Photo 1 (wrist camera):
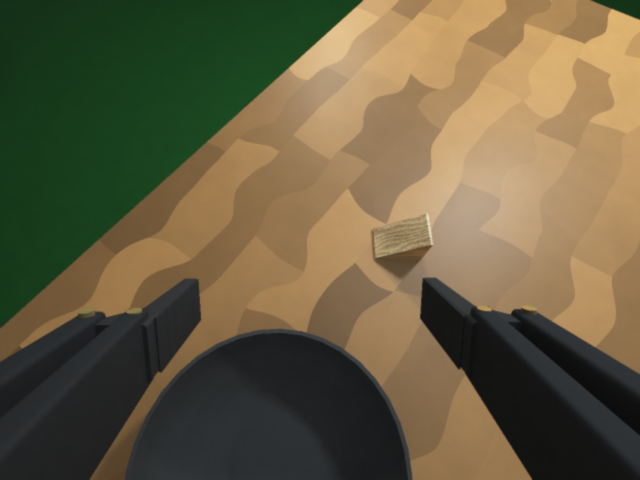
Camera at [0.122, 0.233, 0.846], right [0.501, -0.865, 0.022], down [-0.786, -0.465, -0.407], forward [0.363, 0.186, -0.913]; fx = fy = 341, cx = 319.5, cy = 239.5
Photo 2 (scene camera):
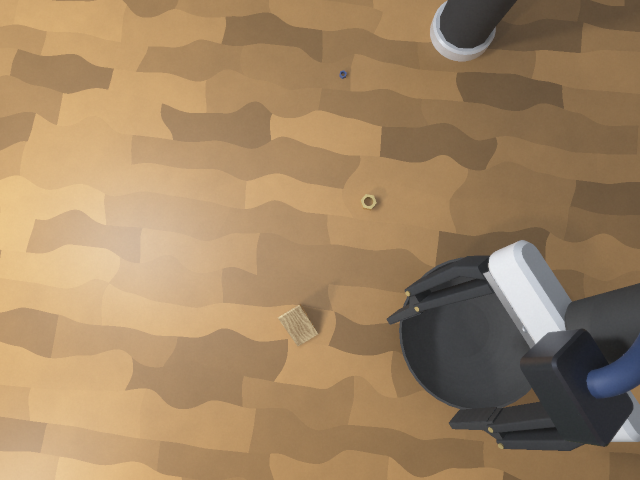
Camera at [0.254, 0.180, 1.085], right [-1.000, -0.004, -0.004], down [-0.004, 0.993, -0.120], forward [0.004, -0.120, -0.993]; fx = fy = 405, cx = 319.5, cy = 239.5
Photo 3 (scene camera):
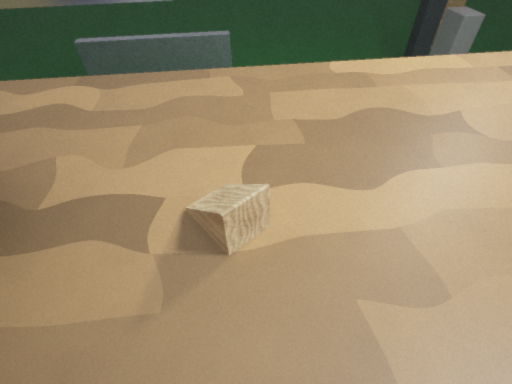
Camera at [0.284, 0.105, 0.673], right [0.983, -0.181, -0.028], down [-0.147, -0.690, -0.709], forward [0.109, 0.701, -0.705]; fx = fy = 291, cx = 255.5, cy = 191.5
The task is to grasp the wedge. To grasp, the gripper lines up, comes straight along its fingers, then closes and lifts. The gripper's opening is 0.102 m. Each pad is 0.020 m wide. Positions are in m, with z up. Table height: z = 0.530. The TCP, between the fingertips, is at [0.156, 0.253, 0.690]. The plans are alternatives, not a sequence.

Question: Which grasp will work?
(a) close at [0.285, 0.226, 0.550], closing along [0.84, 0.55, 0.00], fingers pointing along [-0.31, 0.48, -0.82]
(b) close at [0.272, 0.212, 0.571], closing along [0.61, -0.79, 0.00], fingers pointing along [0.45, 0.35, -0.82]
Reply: (a)

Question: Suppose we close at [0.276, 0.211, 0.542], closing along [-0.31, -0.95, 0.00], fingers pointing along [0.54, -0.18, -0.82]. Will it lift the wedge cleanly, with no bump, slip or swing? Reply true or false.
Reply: false

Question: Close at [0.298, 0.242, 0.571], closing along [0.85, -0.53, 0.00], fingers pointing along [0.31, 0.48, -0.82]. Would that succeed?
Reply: No

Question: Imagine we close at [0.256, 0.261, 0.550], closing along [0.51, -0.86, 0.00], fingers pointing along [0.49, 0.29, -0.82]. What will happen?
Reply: A finger hits the wedge on the way in.
